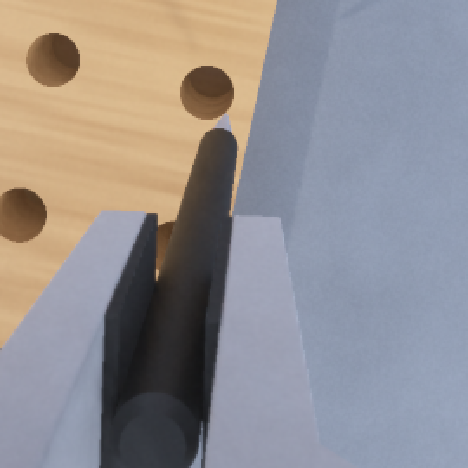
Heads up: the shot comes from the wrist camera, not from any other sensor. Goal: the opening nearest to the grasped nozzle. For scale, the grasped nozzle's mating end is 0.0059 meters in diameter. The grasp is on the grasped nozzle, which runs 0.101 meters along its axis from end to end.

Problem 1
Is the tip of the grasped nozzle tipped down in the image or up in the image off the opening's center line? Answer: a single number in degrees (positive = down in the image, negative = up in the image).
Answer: 0
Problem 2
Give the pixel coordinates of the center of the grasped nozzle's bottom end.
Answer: (225, 116)
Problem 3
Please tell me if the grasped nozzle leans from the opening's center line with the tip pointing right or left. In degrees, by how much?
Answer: Right, 1°
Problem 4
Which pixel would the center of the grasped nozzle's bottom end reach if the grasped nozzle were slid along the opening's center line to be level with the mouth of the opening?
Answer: (227, 104)
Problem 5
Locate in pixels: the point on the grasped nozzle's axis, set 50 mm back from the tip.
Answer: (206, 202)
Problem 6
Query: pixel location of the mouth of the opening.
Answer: (207, 92)
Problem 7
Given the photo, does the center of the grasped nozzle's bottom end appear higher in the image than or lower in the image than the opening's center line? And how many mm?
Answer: Lower, 2.7 mm
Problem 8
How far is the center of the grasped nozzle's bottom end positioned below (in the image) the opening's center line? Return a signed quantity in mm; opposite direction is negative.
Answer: 2.7
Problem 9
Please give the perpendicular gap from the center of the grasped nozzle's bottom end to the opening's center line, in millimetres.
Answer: 5.5 mm
